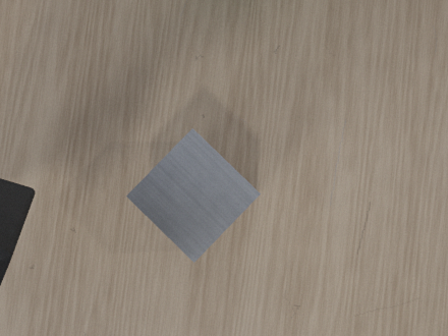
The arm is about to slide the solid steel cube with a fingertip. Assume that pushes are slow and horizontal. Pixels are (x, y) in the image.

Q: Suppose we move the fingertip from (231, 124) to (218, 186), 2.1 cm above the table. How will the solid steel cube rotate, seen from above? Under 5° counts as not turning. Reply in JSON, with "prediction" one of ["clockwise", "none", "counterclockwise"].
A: {"prediction": "clockwise"}
